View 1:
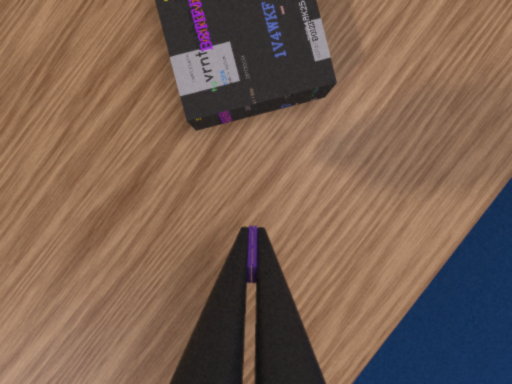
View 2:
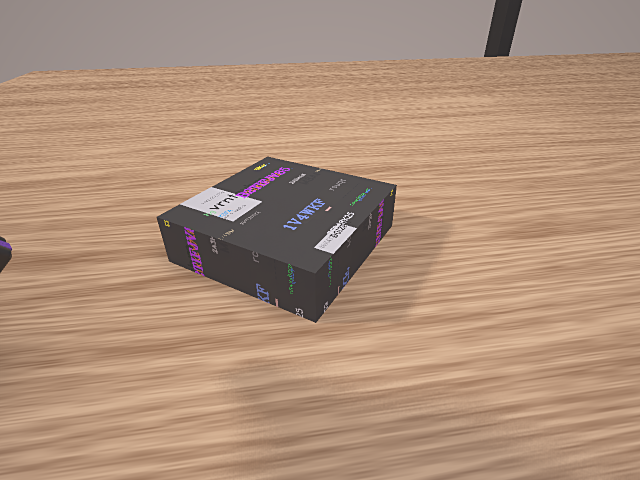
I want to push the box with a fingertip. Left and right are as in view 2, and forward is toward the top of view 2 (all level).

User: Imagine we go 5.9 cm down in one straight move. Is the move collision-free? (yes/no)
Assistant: no
